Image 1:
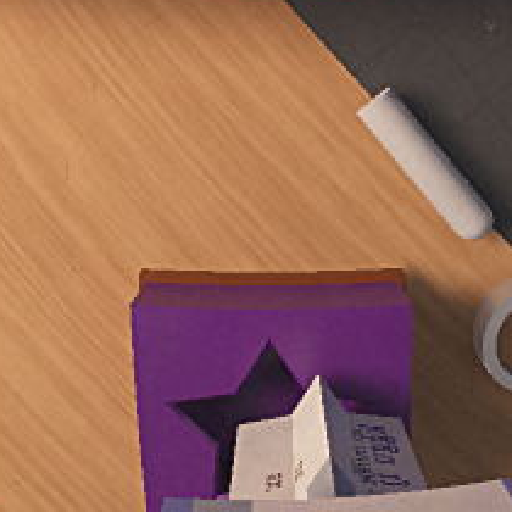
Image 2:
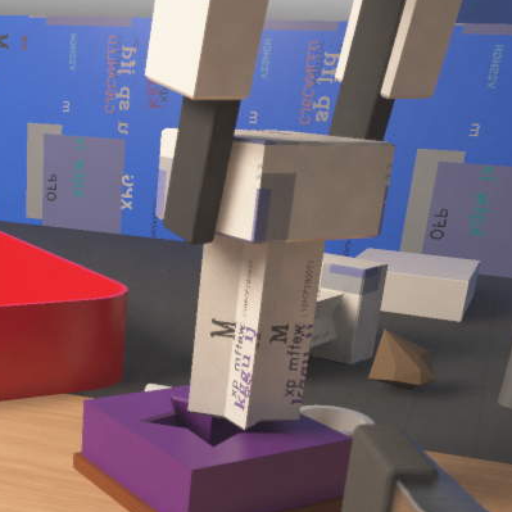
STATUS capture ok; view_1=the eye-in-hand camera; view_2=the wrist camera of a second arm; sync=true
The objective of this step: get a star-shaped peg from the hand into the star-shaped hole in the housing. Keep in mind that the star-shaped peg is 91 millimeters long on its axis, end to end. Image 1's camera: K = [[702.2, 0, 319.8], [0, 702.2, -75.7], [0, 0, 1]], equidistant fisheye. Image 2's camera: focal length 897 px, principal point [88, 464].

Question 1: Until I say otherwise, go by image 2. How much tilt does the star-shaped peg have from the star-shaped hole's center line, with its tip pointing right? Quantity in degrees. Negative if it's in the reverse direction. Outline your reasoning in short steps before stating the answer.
Tip at [241, 412]
50 mm back along its center line: [259, 267]
If it were straight, that would be at [258, 267]
The difference has a component of 0.9 px right
At about 3.12 px/mm, that's 0.9 / 3.12 = 0.3 mm
Its rear end leans asin(0.3 / 50) = 0° that way
Answer: 0
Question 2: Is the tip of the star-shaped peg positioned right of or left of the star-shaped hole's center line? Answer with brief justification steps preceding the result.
Tip at [241, 412], star-shaped hole at [213, 418]
Gap along the axis ≈ 1.4 mm
Pushed straight in, it lands at [241, 416]
Its miss has a component of 28.0 px right
Scale that way ≈ 2.92 px/mm
Offset = 28.0 / 2.92 = 9.6 mm
Answer: Right
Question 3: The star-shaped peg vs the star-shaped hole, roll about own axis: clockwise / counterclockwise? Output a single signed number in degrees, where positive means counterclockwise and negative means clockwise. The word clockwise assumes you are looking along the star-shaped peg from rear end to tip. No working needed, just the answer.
1
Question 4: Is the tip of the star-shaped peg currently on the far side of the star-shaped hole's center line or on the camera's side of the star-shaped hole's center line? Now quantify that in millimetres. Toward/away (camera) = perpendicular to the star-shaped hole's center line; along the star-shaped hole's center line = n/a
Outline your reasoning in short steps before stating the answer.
Image 2: tip at [241, 412], star-shaped hole at [213, 418]
Image 1: tip at [320, 442], star-shaped hole at [273, 434]
Let g be the gap along the axis, d the offset away from image 2's camera, and s the offset to the right in image 2
s ≈ 9.6 mm
In image 2 it looks 3.1 mm out along the axis: 0.94 g + 0.34 d - 0.01 s = 3.1
In image 1 it looks 1.7 mm out along the axis: 0.47 g - 0.71 d + 0.52 s = 1.7
Solving: g = 1.4 mm, d = 5.6 mm
Answer: Far side, 5.6 mm
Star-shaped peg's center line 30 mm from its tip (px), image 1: [328, 508]
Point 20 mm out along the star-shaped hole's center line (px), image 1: [272, 475]
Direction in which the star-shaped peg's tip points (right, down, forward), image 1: [-0.05, 0.23, 0.97]
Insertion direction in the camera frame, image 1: [-0.05, 0.23, 0.97]
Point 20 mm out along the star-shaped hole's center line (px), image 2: [218, 362]
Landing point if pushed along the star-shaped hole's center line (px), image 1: [320, 440]
